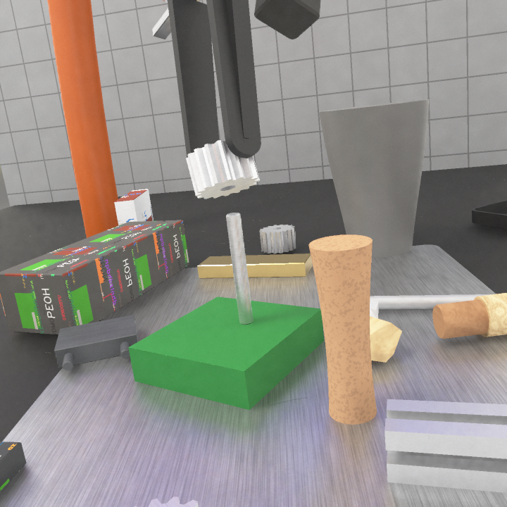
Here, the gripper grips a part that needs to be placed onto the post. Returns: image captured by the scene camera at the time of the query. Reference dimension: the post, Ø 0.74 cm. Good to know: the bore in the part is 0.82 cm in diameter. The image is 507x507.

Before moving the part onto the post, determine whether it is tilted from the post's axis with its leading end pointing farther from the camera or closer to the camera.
closer
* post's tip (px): [233, 213]
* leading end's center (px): [227, 188]
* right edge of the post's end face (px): [239, 213]
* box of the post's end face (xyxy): [226, 212, 239, 215]
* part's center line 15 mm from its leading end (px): [220, 159]
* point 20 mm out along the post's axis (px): [228, 174]
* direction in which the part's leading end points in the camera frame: [0.26, 0.96, -0.10]
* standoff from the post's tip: 13.0 mm
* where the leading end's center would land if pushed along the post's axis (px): [231, 213]
